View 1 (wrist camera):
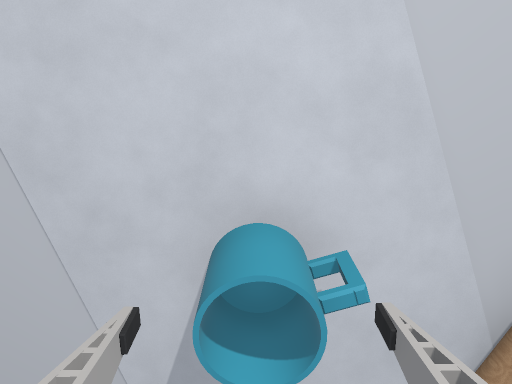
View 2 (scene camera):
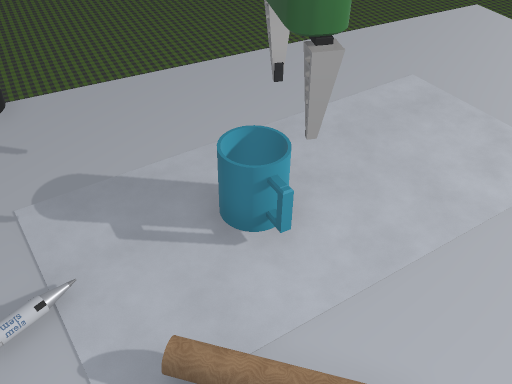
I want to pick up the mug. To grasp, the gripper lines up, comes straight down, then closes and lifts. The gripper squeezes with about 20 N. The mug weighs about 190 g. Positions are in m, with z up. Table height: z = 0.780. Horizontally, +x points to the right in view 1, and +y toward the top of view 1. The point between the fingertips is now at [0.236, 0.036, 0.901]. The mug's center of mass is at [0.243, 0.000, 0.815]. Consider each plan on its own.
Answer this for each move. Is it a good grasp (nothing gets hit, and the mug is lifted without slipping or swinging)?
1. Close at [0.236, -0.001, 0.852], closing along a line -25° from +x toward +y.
Yes
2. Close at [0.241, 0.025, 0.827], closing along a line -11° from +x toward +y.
No
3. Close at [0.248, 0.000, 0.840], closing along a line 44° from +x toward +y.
Yes
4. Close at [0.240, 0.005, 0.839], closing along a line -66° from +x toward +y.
Yes
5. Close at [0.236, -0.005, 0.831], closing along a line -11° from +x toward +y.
Yes
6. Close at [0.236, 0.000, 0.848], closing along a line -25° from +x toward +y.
Yes
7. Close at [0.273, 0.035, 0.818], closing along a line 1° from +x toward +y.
No
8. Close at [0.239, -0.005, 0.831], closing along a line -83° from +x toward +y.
Yes
